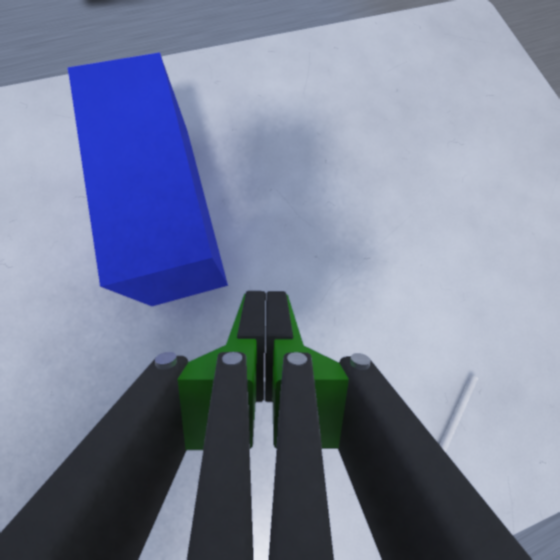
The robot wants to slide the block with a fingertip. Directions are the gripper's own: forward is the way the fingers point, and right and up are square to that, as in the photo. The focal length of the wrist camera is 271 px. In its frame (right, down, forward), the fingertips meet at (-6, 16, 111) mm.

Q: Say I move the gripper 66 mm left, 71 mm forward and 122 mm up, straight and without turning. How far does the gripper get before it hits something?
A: About 31 mm

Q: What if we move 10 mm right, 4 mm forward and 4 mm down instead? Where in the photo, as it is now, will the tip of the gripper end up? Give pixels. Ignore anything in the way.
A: (289, 323)

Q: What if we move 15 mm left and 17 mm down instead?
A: (229, 353)

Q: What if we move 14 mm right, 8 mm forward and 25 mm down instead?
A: (294, 357)

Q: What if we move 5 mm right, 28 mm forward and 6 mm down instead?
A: (275, 303)

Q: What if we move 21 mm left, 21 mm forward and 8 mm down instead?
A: (222, 312)
